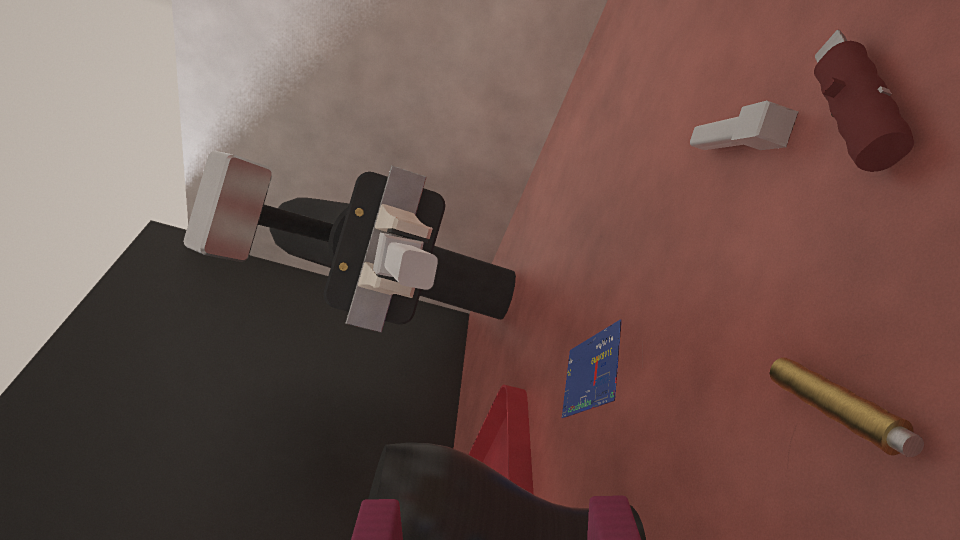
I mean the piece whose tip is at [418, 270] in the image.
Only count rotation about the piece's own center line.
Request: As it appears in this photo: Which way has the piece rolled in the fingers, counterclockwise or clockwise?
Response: counterclockwise

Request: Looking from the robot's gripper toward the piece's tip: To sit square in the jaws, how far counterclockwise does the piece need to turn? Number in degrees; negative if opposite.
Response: 5.4

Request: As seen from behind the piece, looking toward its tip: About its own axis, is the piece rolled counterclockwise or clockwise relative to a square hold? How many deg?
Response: clockwise, 5.4 degrees

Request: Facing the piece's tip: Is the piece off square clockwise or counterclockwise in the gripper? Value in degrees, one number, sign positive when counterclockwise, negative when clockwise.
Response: 5.4
